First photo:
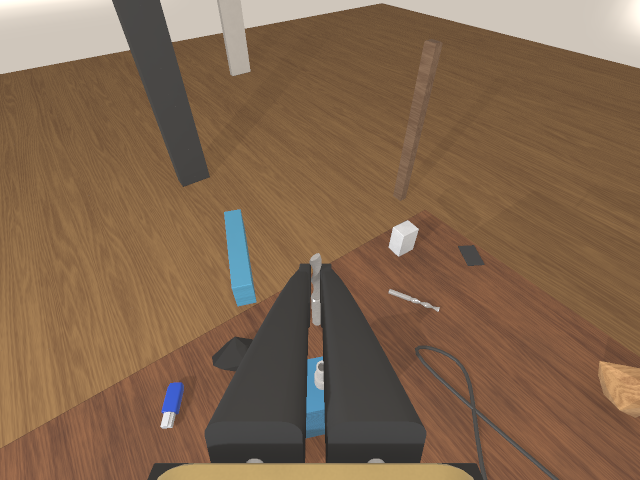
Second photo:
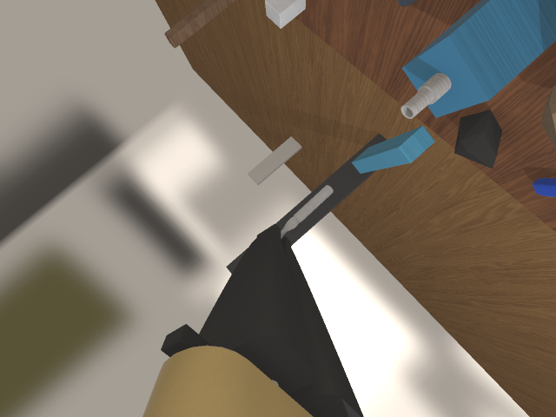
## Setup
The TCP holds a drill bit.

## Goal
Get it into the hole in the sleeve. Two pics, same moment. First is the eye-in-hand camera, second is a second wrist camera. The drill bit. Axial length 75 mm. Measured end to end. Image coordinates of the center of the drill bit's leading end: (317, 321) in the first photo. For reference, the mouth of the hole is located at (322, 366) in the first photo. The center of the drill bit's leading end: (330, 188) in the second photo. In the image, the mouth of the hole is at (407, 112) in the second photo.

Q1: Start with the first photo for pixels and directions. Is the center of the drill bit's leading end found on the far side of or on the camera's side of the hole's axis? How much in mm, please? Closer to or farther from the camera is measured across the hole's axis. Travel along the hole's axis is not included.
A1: 1 mm to the camera's side
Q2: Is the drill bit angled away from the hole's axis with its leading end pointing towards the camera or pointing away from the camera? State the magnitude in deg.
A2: 2° away
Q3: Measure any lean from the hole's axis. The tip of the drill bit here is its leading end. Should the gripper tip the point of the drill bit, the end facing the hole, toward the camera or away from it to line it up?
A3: Toward the camera
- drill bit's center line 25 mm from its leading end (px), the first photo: (316, 303)
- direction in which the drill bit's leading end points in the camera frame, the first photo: [0.02, 0.66, 0.75]
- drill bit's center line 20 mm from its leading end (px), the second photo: (310, 206)
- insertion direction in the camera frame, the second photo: [0.75, -0.65, 0.07]
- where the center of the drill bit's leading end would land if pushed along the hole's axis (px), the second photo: (411, 117)
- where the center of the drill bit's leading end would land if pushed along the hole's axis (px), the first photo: (317, 367)
